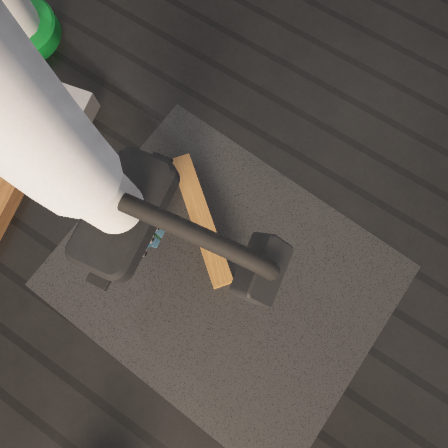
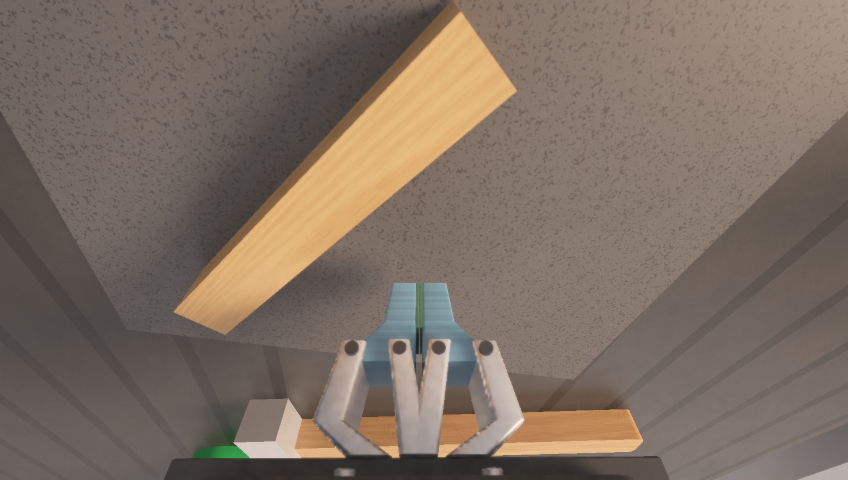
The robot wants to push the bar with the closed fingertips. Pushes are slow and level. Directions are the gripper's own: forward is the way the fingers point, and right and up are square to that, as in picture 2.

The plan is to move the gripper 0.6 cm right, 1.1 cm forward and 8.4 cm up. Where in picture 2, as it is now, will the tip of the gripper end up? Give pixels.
[447, 66]

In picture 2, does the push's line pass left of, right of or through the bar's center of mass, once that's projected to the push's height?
Right of it

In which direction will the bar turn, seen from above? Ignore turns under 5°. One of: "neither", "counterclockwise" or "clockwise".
counterclockwise

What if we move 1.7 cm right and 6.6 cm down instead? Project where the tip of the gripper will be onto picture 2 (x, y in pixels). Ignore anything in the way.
[449, 364]

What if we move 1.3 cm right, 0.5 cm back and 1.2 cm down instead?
[450, 325]
